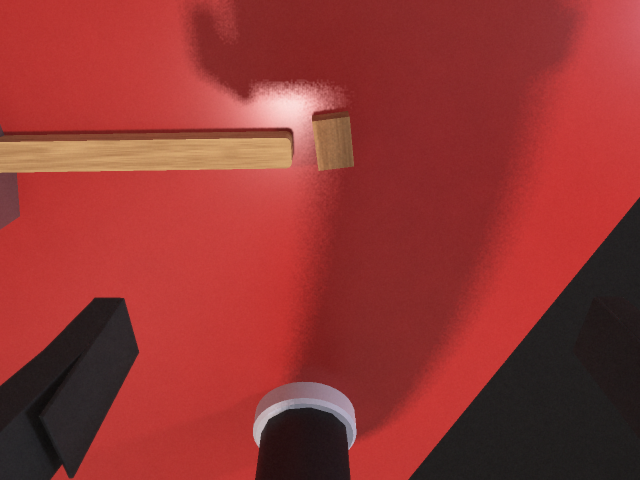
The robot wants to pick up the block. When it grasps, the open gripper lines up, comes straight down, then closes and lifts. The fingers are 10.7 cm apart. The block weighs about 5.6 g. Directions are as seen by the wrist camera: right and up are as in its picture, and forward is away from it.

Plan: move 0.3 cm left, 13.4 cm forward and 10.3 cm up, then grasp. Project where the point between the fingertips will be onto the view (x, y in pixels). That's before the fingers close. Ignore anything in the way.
(331, 92)

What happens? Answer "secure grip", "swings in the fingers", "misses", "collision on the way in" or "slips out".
misses

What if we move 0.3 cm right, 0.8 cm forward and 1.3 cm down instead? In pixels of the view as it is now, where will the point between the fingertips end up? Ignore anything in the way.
(366, 368)

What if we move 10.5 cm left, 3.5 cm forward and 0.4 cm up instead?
(22, 289)

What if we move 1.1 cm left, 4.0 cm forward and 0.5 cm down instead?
(313, 316)

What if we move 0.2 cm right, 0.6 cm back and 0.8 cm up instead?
(367, 295)

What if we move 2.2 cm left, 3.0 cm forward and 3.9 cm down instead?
(279, 430)

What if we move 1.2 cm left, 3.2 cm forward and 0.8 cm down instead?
(309, 329)

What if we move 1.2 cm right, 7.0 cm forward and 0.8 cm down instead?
(371, 308)

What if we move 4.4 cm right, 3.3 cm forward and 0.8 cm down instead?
(486, 328)
